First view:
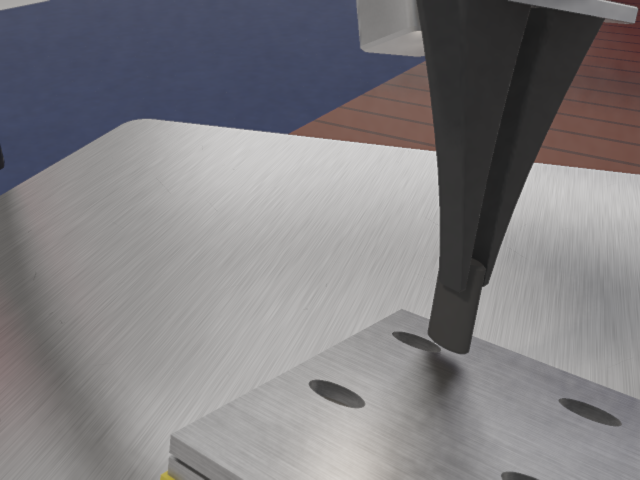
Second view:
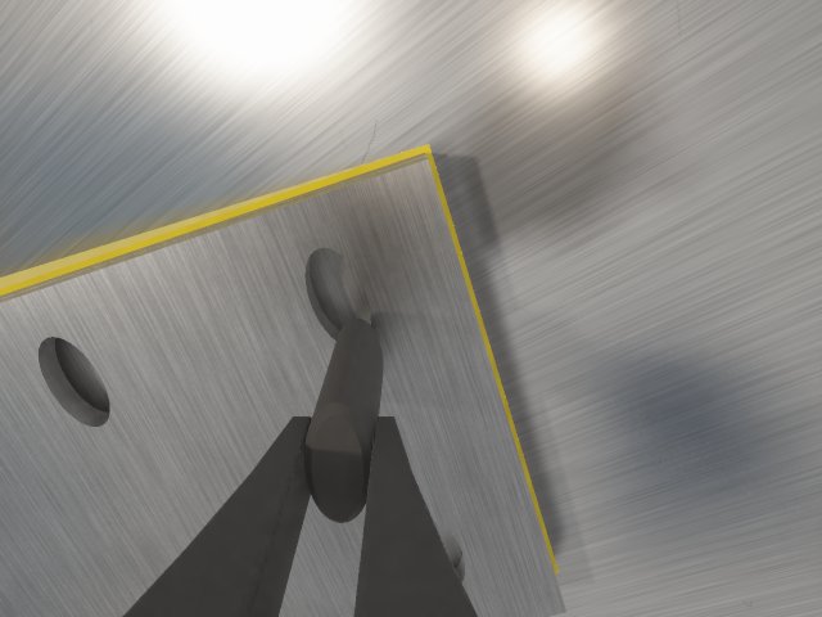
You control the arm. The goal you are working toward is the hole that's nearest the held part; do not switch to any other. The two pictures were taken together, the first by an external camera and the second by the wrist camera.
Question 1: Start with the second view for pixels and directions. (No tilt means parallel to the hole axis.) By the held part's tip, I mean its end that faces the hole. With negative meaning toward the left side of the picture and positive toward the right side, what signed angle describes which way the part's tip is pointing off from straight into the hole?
+2°
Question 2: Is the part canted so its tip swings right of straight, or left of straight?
Right
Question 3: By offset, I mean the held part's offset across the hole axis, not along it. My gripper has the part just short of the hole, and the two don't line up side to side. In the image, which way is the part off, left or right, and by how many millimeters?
Right, 6.3 mm
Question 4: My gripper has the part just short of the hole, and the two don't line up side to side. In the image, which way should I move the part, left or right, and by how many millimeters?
Left, 6.3 mm
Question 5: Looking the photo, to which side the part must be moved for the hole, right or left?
Left
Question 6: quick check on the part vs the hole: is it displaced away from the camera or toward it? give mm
away from the camera, 10.9 mm
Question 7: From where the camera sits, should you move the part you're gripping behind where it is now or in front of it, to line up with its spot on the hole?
In front
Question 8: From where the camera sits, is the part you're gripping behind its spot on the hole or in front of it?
Behind
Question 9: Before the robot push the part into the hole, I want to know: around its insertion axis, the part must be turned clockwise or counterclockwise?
Counterclockwise
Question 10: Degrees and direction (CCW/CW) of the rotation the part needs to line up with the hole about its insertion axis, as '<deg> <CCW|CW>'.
18 CCW
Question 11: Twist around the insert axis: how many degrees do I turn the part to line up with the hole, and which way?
18°, counterclockwise
